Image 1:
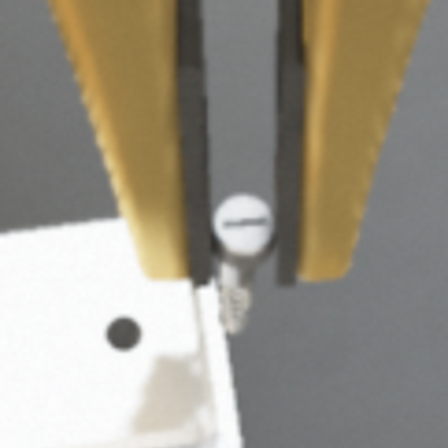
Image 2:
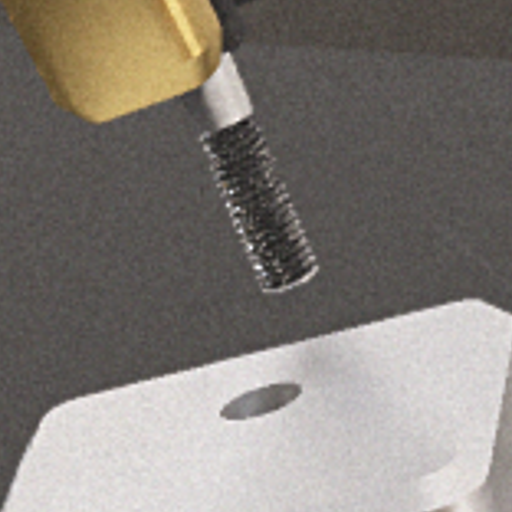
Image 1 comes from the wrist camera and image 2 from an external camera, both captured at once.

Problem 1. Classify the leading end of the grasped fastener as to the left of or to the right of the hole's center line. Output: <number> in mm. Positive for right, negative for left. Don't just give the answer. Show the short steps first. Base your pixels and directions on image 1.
Tip at [231, 320], hole at [123, 333]
Gap along the axis ≈ 1.9 mm
Pushed straight in, it lands at [231, 327]
Its miss has a component of 108.1 px right
Scale that way ≈ 10.27 px/mm
Offset = 108.1 / 10.27 = 10.5 mm
Answer: 10.5

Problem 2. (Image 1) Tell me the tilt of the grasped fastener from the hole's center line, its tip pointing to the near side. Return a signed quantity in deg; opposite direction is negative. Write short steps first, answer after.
Tip at [231, 320]
10 mm back along its center line: [239, 266]
If it were straight, that would be at [233, 277]
The difference has a component of 10.5 px to the far side
At about 10.46 px/mm, that's 10.5 / 10.46 = 1.0 mm
Its rear end leans asin(1.0 / 10) = 6° that way, so its tip points to the near side
Answer: 6

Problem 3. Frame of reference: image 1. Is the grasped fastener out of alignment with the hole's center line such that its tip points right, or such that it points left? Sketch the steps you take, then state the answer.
Tip at [231, 320]
10 mm back along its center line: [239, 266]
If it were straight, that would be at [233, 277]
The difference has a component of 6.3 px right
At about 11.04 px/mm, that's 6.3 / 11.04 = 0.6 mm
Its rear end leans asin(0.6 / 10) = 3° that way, so its tip points left
Answer: Left
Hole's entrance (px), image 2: [261, 401]
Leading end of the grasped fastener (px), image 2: [291, 281]
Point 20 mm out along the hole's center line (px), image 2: [129, 1]
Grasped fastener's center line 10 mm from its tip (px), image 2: [212, 91]
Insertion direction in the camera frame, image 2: [0.32, 0.88, 0.34]
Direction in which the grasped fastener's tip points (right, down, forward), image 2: [0.40, 0.88, 0.25]
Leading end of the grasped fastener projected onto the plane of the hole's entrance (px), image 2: [302, 316]
